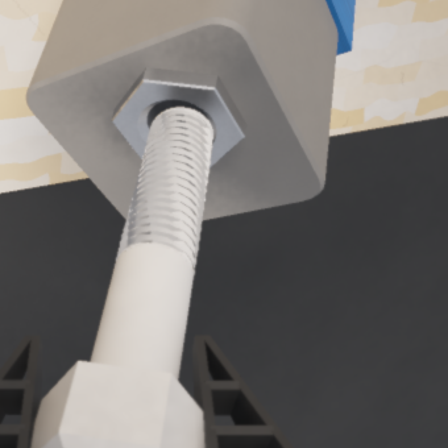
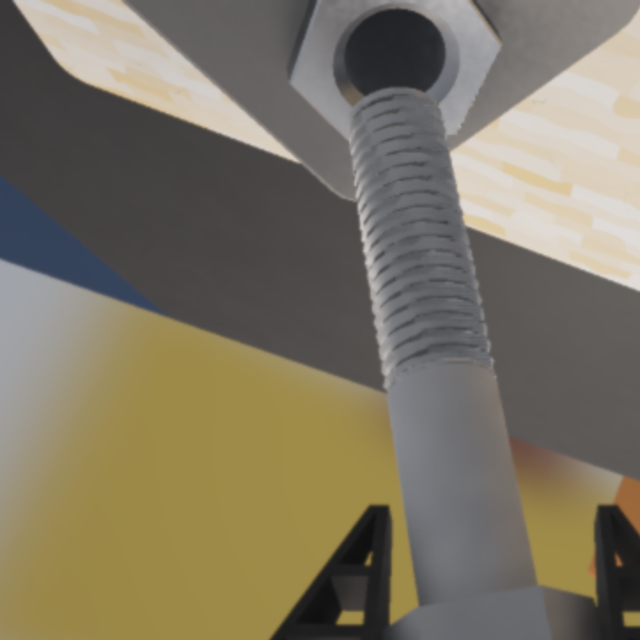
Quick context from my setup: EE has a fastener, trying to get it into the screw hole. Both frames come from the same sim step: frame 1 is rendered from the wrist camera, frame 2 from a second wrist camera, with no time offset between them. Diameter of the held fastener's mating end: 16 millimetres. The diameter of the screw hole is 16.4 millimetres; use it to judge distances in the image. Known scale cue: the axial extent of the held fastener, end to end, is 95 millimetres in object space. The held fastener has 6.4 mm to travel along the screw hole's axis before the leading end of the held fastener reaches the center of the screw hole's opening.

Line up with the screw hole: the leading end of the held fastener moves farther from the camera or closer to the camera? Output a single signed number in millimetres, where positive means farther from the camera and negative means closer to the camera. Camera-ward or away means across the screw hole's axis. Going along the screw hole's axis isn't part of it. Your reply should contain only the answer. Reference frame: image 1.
5.7
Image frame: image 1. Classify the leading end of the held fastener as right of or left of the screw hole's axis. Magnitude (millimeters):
1.5 mm right
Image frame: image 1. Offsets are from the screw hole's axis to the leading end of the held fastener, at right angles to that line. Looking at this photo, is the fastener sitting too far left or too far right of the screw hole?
It's sitting too far right.
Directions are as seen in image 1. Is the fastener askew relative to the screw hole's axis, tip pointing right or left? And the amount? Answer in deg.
1° left
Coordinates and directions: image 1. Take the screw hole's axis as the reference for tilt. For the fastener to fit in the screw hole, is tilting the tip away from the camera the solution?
No
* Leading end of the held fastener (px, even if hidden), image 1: (181, 134)
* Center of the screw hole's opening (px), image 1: (176, 129)
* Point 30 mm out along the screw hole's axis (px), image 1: (154, 223)
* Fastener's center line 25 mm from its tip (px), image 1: (168, 199)
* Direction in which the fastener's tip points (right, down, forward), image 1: [0.19, -0.72, 0.66]
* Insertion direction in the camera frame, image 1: [0.23, -0.85, 0.48]
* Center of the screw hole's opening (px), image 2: (397, 65)
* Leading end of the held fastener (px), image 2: (394, 121)
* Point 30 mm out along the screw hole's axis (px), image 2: (431, 186)
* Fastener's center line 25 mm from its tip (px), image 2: (417, 251)
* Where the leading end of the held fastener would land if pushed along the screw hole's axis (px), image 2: (388, 97)
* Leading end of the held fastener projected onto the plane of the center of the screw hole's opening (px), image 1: (186, 115)
